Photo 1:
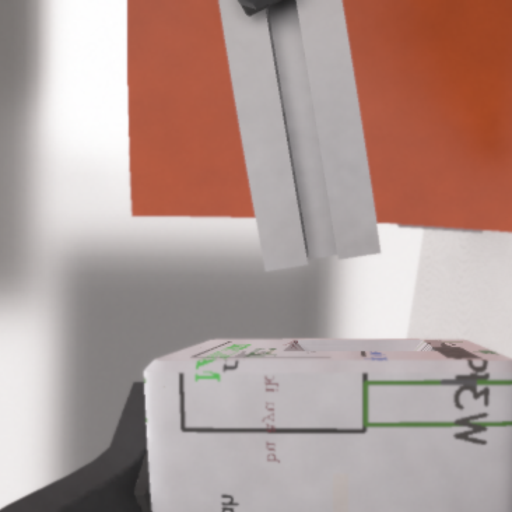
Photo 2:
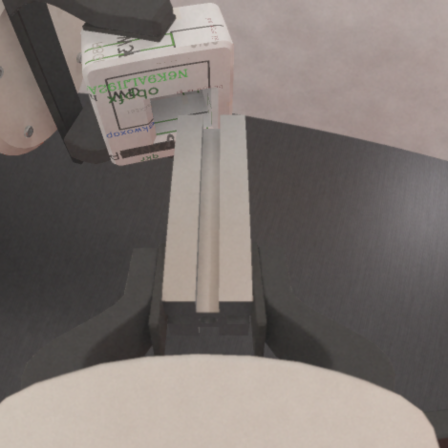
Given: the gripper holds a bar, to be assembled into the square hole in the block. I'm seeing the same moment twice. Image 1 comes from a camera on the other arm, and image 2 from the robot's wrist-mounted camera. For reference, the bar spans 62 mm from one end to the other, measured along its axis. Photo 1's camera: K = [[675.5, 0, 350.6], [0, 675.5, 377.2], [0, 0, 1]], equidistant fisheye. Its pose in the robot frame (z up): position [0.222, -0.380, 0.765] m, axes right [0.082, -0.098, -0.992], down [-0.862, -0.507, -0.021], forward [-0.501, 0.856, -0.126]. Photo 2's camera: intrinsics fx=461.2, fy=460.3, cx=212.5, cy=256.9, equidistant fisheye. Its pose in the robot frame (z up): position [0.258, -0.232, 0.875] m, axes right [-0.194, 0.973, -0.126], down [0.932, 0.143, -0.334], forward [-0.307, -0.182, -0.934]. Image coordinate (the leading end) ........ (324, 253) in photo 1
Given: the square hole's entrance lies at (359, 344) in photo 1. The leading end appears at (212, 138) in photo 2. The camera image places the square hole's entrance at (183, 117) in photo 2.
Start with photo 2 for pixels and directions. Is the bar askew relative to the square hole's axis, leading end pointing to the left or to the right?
Right
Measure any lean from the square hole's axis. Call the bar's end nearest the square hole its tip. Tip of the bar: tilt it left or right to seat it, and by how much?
Left by 11°
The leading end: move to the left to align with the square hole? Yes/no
Yes
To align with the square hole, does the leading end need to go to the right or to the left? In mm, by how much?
Left, 7 mm
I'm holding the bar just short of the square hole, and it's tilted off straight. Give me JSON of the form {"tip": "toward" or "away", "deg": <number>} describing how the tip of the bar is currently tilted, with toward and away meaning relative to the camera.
{"tip": "away", "deg": 10}
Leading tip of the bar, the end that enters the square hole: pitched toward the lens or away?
Away
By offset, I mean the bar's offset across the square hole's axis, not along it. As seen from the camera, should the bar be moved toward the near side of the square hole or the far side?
far
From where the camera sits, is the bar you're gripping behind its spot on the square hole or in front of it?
In front
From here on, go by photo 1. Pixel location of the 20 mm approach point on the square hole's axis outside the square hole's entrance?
(359, 230)
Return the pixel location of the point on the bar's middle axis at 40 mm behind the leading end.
(289, 39)
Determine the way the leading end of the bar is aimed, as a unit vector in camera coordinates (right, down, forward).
[0.15, 0.93, 0.33]
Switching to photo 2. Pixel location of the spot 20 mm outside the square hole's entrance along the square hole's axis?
(193, 162)
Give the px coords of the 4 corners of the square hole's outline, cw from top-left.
(150, 102), (212, 91), (213, 130), (157, 140)
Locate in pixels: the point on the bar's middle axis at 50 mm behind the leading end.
(209, 277)
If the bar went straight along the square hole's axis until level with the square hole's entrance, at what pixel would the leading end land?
(202, 101)
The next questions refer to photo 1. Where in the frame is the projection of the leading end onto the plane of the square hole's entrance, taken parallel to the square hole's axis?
(325, 342)
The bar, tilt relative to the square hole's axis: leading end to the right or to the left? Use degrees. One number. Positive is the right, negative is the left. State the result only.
9
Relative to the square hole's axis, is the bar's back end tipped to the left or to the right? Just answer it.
Left
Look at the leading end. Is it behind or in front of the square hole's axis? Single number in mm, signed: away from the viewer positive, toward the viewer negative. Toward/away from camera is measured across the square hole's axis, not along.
7
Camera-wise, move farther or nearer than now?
Nearer
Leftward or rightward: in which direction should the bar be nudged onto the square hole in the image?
Rightward
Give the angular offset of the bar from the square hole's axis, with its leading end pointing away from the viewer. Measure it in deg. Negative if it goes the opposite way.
12
